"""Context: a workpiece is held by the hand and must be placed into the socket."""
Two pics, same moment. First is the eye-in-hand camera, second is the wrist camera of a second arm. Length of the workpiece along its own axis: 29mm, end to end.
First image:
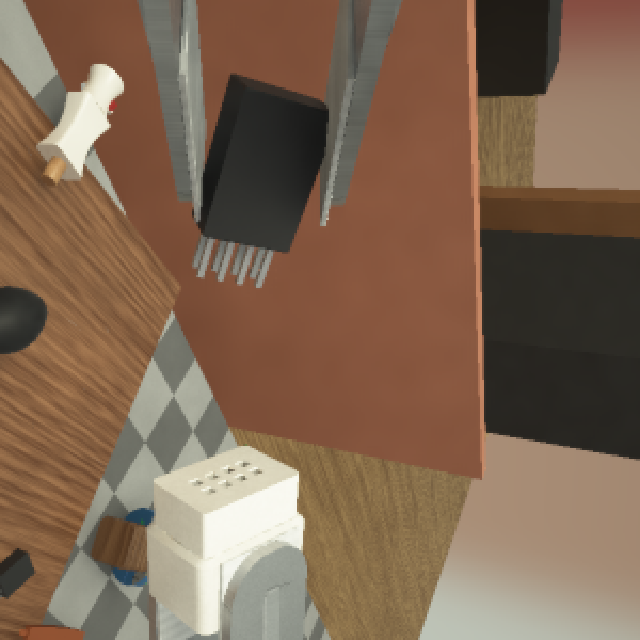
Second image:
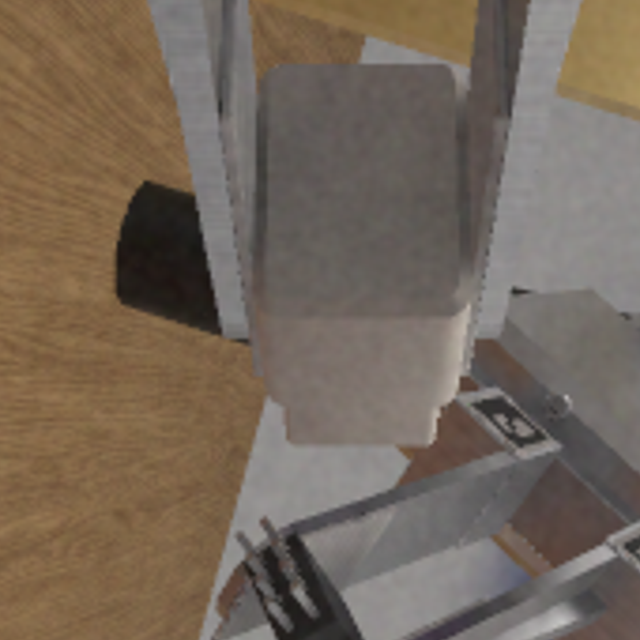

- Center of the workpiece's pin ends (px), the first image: [226, 276]
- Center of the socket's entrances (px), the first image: [226, 476]
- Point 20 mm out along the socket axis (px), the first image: [228, 365]
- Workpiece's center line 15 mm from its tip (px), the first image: [254, 190]
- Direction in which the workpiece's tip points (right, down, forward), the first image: [-0.31, 0.76, 0.57]
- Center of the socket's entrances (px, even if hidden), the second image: [360, 348]
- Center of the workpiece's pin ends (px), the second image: [266, 560]
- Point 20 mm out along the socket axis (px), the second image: [359, 448]
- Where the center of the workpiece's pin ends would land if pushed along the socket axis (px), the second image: [245, 430]
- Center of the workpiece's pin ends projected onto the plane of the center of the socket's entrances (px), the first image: [224, 439]

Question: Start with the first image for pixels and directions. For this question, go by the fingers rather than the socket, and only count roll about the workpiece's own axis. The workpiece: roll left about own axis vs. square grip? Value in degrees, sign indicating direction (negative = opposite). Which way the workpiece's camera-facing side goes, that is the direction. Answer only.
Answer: -18

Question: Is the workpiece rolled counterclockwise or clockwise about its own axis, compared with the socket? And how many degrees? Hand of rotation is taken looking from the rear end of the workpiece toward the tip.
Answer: 24° clockwise

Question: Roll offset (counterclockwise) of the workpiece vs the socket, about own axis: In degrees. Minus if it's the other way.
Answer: -24

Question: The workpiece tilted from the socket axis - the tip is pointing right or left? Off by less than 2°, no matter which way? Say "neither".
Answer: Left

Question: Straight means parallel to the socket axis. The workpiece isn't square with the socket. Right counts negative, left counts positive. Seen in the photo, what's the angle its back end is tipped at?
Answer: -16°

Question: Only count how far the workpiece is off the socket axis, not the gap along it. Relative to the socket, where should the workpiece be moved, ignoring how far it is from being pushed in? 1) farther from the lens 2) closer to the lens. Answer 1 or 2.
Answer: 2

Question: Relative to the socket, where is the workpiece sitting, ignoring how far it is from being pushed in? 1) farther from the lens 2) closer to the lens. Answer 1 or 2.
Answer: 1

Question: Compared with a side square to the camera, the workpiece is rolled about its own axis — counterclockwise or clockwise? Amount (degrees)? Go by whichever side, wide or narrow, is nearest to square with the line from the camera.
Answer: 22° counterclockwise

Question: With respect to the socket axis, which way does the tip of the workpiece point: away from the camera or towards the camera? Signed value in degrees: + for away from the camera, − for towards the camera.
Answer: +10

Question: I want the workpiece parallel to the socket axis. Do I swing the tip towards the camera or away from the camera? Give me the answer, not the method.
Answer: Towards

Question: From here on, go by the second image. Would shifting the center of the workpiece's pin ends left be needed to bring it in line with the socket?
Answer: No

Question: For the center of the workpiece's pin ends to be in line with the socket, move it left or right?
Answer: Right

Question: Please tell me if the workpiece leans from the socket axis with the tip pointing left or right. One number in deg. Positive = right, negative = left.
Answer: -18

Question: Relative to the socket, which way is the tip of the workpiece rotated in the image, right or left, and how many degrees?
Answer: Left, 18 degrees
